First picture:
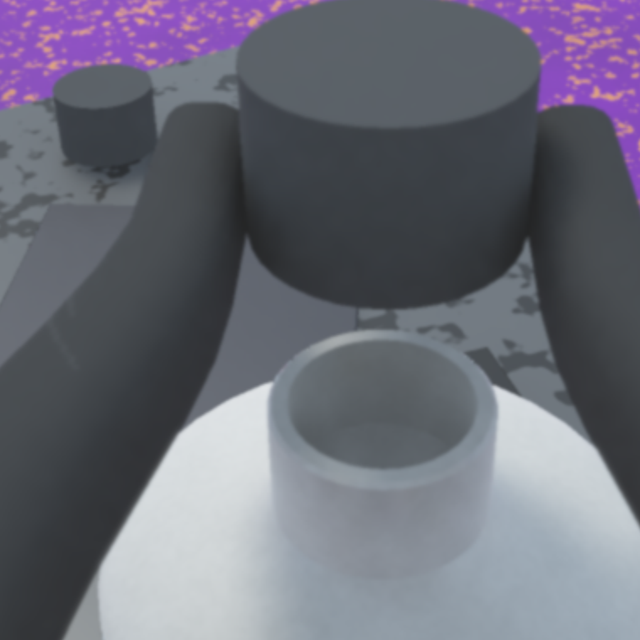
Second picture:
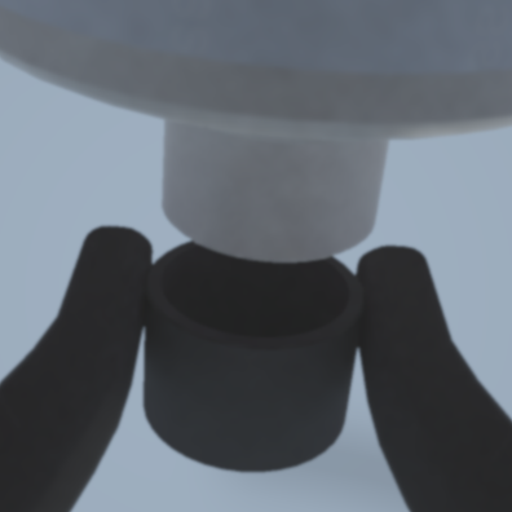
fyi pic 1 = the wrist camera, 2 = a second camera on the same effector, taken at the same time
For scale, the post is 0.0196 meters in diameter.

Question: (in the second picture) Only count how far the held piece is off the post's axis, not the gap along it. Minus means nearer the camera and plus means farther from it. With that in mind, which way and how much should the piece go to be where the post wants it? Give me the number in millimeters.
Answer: -7.6 mm

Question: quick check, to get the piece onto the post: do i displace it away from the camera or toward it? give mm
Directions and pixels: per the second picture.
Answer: toward the camera, 7.6 mm

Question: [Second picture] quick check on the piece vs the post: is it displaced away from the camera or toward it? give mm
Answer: away from the camera, 7.6 mm
